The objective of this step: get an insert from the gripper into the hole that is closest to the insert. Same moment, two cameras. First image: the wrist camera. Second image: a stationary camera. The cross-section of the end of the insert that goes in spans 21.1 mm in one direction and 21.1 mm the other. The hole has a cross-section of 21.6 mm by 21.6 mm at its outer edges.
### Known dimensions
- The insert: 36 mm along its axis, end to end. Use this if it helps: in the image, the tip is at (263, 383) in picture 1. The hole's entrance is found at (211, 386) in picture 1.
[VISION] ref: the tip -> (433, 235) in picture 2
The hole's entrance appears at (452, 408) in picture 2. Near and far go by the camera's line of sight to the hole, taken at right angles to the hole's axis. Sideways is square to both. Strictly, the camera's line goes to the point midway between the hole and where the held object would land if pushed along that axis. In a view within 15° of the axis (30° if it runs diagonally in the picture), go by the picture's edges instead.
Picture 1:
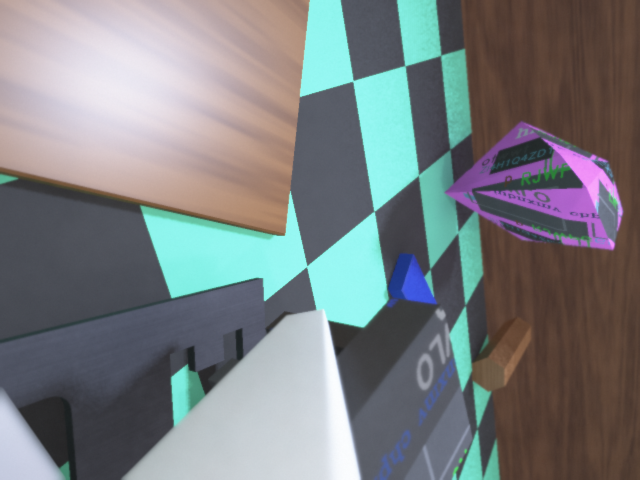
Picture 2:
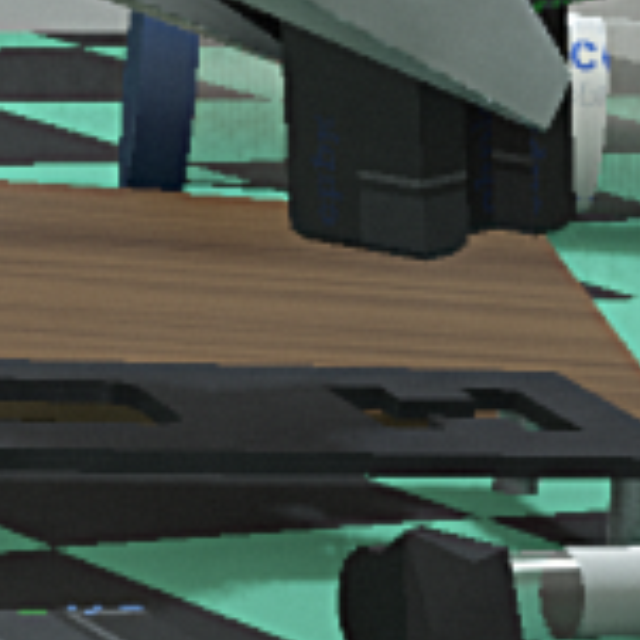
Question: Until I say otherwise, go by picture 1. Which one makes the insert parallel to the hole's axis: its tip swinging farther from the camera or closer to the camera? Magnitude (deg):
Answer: 7 degrees closer

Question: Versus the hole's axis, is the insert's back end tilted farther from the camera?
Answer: no

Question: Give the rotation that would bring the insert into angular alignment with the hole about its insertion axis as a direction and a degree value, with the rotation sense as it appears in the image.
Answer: clockwise 23 deg

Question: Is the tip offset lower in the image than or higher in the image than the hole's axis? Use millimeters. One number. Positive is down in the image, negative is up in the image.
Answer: -3.3

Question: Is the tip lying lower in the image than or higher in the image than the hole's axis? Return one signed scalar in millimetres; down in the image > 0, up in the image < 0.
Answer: -3.3

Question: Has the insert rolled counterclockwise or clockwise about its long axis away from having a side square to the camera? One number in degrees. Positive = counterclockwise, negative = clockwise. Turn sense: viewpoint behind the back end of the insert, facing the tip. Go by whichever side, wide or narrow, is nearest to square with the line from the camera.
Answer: -35
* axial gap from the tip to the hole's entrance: 17.1 mm
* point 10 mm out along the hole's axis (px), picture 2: (461, 312)
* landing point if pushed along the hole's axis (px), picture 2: (418, 398)
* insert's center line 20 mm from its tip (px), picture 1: (340, 411)
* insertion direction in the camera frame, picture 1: [-0.84, -0.03, 0.55]
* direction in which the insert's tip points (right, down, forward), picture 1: [-0.75, -0.04, 0.66]
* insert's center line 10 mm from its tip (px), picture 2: (429, 140)

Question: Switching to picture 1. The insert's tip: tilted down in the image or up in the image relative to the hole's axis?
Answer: up

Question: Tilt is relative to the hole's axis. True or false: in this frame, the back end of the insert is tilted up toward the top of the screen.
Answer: False
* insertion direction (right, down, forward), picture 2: [-0.10, 0.99, 0.06]

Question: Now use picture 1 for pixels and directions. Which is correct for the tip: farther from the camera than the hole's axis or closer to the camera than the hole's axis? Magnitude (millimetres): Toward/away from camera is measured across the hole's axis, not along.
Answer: 4.3 mm closer

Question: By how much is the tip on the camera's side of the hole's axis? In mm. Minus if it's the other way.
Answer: 4.3
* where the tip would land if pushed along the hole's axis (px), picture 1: (203, 368)
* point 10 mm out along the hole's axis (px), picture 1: (244, 395)

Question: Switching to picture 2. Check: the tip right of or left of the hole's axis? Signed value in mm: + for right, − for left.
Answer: -3.6

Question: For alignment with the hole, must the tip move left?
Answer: no
